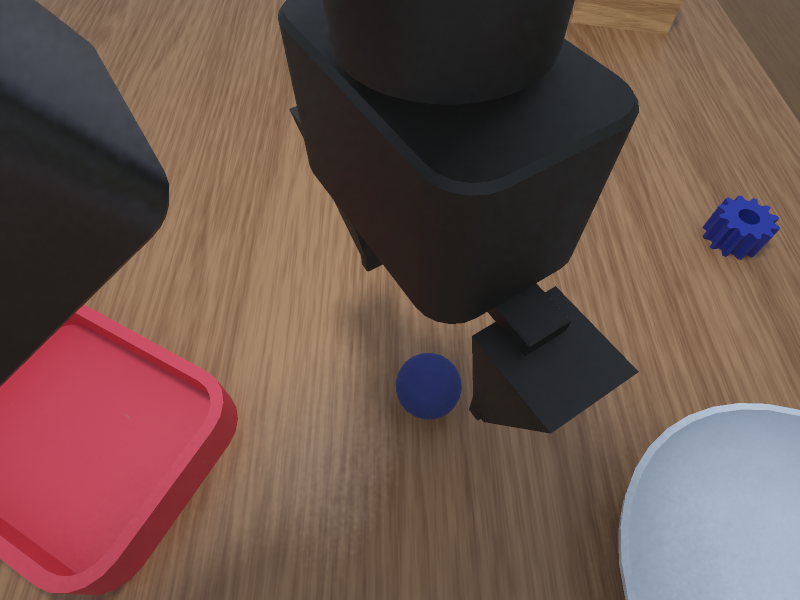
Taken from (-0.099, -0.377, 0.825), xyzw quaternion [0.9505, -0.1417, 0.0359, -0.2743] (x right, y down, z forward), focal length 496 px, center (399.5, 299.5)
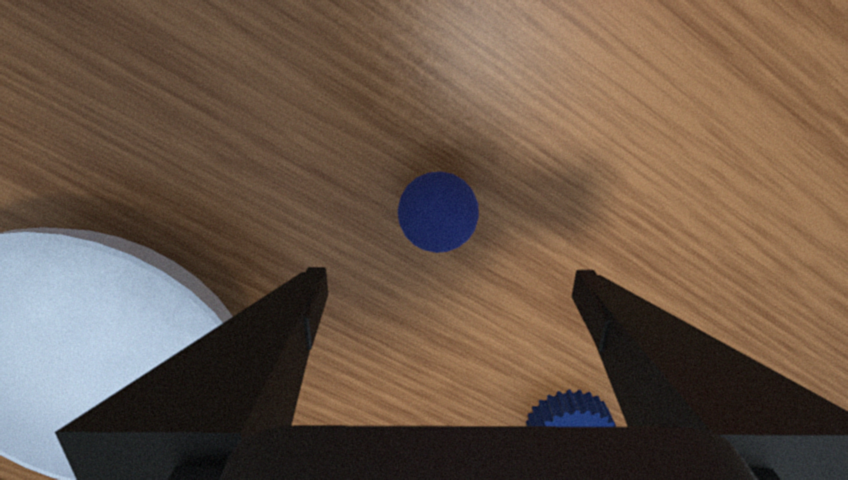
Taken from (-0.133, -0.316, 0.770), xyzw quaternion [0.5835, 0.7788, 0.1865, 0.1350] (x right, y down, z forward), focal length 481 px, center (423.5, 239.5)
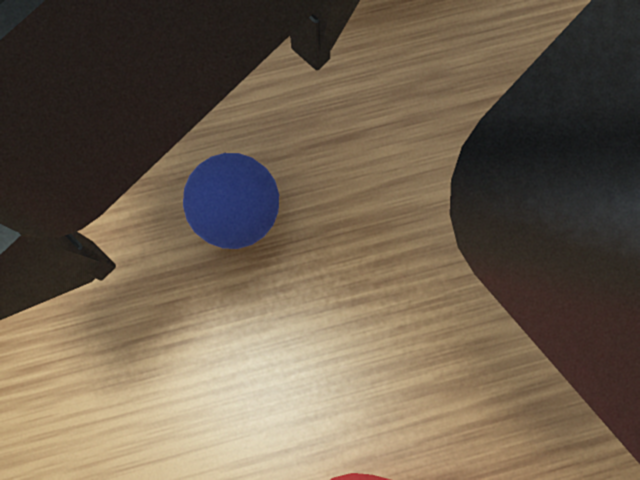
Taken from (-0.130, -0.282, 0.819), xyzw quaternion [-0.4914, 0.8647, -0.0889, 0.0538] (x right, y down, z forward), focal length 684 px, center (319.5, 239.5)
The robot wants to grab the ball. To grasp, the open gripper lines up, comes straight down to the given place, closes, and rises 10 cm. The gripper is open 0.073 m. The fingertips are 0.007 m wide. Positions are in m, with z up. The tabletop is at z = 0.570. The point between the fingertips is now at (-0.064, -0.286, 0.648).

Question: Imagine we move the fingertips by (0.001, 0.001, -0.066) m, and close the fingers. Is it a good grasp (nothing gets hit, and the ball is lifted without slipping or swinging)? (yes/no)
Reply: yes

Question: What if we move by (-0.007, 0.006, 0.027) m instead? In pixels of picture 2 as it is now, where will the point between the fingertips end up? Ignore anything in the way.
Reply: (488, 324)

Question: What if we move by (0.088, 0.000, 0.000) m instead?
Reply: (379, 474)

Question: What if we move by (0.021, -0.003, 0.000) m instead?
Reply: (421, 334)

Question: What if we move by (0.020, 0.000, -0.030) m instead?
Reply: (429, 283)

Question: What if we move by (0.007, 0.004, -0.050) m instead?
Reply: (448, 233)

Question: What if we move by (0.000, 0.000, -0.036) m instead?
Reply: (445, 229)

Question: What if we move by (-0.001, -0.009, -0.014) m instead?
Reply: (421, 250)

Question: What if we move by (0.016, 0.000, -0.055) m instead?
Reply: (431, 243)
